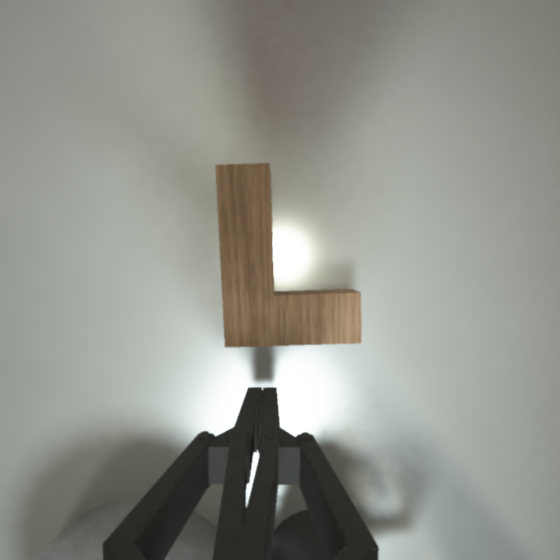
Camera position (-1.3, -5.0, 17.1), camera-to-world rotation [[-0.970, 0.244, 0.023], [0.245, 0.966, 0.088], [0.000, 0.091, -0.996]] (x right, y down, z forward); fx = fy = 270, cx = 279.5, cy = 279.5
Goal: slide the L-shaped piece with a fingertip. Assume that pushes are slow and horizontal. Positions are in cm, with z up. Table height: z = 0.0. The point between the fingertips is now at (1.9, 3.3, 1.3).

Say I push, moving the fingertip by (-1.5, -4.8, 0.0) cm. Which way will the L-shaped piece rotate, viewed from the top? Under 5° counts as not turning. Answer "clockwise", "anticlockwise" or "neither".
neither

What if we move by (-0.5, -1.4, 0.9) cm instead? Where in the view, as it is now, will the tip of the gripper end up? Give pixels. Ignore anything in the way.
(263, 383)

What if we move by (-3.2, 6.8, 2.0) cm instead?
(346, 517)
